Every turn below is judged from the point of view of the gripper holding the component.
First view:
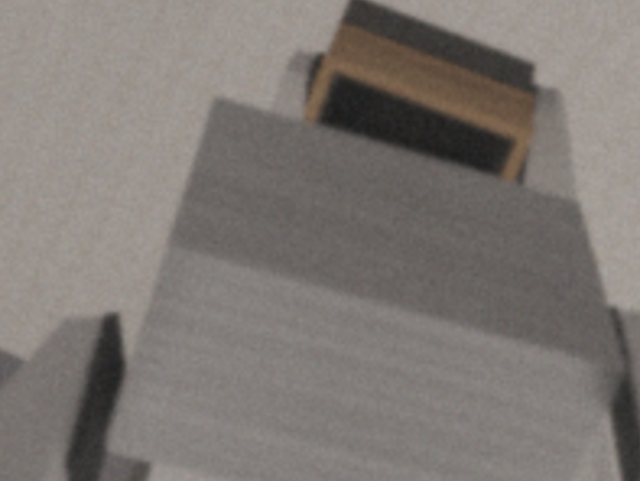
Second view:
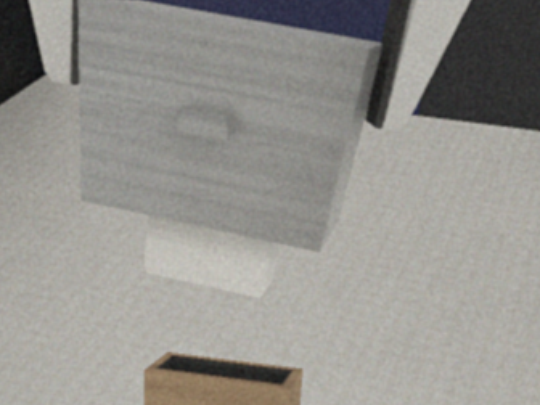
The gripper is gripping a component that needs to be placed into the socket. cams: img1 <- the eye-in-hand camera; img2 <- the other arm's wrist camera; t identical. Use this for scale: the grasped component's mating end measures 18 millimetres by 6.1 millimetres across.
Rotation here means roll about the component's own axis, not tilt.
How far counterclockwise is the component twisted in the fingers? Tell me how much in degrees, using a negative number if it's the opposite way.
-19.5

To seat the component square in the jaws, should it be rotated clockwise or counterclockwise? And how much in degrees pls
Counterclockwise, 19.5°
